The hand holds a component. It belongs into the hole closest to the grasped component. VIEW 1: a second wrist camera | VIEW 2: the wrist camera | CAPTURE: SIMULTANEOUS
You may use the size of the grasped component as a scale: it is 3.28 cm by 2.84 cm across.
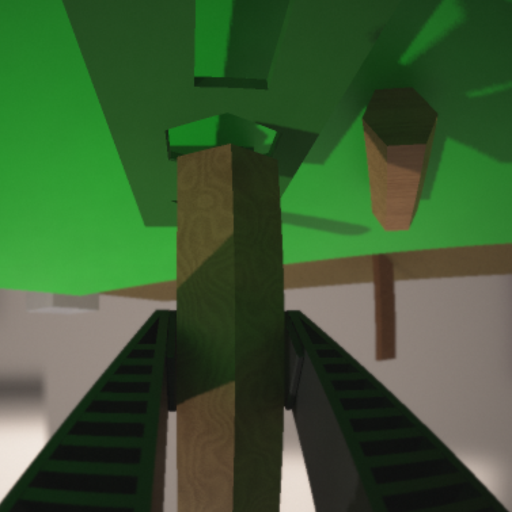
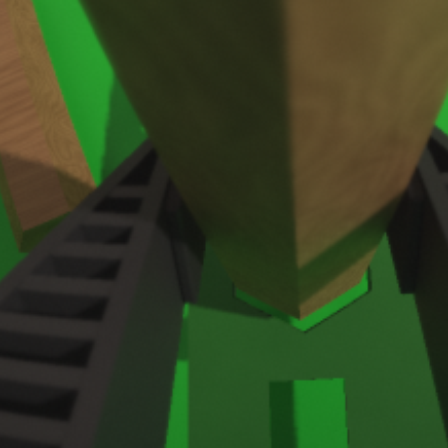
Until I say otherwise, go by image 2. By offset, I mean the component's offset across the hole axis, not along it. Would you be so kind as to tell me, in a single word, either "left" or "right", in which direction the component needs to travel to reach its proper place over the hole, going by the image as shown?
right
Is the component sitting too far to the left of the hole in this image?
Yes
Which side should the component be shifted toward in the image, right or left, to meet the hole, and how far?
Right, 0.8 mm
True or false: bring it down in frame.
False
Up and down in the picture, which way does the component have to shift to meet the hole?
Up
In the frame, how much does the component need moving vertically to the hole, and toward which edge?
0.9 mm, toward the top edge
